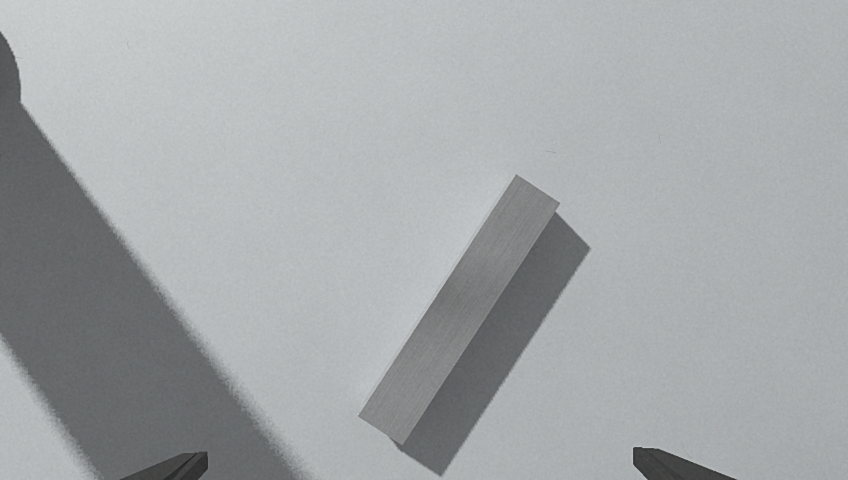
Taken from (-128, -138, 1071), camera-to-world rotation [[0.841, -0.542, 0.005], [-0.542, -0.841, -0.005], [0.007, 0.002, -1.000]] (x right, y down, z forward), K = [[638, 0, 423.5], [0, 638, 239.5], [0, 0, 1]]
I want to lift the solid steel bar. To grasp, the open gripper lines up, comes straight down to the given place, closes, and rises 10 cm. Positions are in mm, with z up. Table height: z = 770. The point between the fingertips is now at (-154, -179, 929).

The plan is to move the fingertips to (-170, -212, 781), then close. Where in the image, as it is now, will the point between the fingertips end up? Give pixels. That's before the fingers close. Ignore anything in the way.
(429, 425)

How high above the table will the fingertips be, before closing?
11 mm

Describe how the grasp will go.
It slips out as the fingers close.
